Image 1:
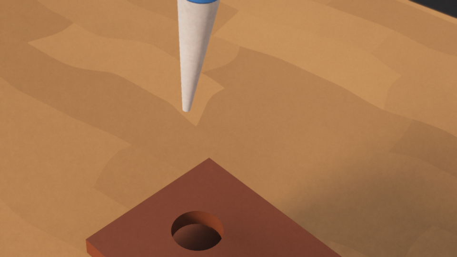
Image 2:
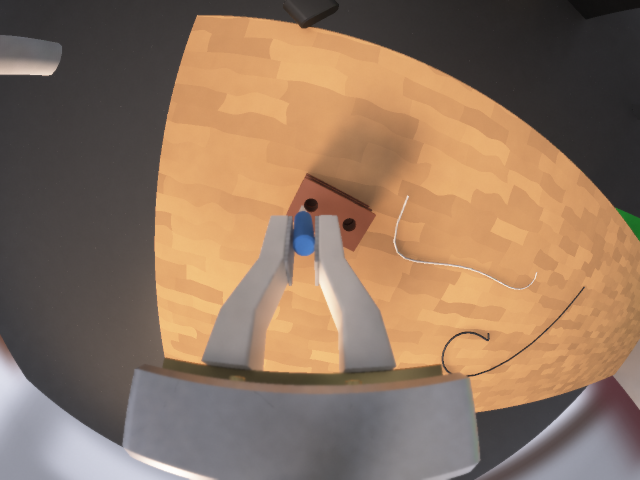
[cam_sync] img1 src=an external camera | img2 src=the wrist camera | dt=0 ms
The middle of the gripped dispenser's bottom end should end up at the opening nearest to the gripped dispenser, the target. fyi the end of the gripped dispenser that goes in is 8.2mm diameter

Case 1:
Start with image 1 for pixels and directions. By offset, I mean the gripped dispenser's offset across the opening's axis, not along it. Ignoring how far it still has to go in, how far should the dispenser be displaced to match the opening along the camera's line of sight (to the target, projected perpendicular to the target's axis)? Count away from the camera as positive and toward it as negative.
-7.5 mm
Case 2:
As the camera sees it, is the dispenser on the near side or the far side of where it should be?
the far side
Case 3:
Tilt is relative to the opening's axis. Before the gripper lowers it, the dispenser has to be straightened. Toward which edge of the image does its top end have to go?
Left
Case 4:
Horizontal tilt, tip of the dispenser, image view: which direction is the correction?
Right
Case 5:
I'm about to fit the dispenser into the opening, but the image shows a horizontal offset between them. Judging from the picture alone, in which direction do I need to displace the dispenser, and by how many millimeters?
Right, 2.8 mm.
